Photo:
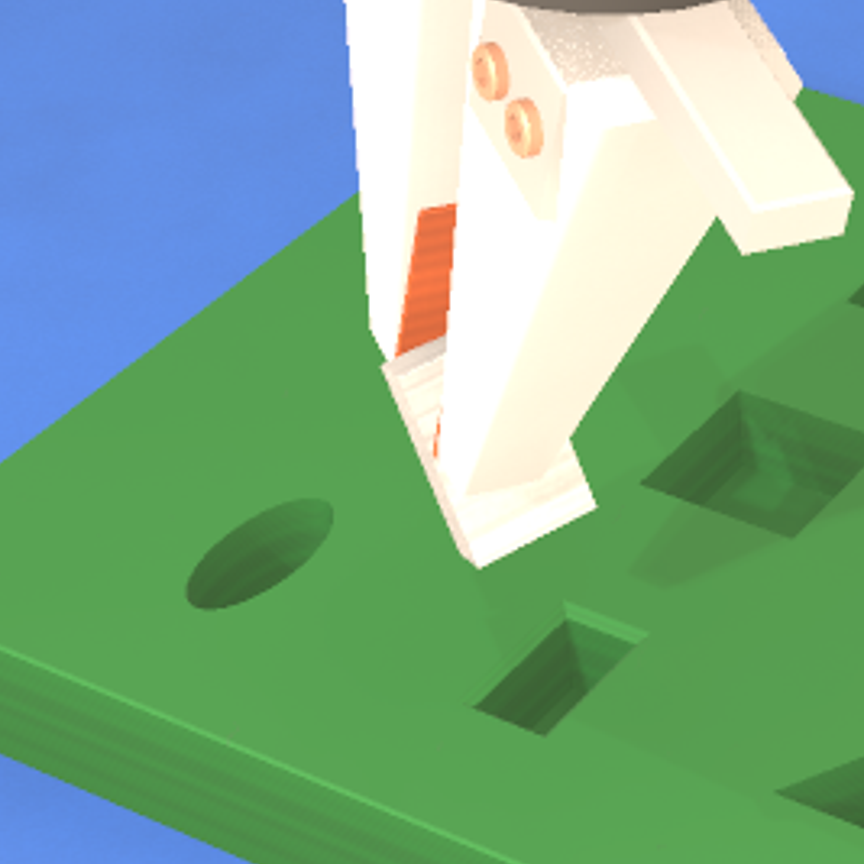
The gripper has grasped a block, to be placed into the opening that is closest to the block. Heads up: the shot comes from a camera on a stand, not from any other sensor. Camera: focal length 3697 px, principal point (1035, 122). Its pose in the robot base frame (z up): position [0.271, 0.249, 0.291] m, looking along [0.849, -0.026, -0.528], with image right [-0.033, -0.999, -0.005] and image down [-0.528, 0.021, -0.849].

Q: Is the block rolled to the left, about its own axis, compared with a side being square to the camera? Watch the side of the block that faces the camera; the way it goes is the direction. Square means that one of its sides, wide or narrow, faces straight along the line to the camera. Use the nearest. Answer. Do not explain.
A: no
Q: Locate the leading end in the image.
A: (528, 530)
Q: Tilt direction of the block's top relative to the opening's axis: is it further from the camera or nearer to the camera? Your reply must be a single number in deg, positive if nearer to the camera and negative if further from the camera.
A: -15
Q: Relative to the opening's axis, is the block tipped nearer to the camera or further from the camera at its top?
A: further
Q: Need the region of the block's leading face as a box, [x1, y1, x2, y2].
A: [460, 493, 596, 568]
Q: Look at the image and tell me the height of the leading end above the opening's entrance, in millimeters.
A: 20.9 mm
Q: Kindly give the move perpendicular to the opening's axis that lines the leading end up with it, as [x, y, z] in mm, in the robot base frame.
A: [1.7, -1.2, 0.0]
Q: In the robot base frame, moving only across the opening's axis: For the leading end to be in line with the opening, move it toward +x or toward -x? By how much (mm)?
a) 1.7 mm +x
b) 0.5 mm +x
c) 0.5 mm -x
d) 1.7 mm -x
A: a
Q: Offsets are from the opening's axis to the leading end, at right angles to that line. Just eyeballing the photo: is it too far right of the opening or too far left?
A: It's too far left.
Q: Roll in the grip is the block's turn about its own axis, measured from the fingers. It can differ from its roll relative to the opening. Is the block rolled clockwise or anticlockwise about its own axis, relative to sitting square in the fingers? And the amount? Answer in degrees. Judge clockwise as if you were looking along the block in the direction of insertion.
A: anticlockwise, 6 deg
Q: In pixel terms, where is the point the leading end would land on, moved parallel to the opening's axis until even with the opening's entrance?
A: (542, 676)
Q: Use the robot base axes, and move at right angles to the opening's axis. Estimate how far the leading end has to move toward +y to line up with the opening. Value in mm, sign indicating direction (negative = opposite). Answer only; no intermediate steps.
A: -1.2
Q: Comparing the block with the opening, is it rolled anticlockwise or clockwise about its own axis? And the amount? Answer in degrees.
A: clockwise, 30 deg
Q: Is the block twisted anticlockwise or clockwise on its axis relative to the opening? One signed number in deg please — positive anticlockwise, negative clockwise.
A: -30
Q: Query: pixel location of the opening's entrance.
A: (554, 667)
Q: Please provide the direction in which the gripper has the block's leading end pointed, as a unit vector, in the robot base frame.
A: [-0.21, -0.30, -0.93]
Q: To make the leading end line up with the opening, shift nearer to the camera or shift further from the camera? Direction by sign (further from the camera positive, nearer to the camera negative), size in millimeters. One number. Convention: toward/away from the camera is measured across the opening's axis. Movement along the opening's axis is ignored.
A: 1.5
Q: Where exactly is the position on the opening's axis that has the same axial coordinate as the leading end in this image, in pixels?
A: (540, 520)
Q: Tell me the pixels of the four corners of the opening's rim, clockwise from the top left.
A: (472, 698), (565, 609), (635, 635), (543, 727)
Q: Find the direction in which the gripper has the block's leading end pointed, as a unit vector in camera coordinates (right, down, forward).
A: [0.31, 0.89, 0.32]
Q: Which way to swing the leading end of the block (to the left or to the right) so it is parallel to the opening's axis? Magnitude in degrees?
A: left, 16 deg
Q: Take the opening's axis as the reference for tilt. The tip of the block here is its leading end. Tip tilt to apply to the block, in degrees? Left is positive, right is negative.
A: +16°
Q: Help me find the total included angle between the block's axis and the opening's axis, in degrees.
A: 22 deg
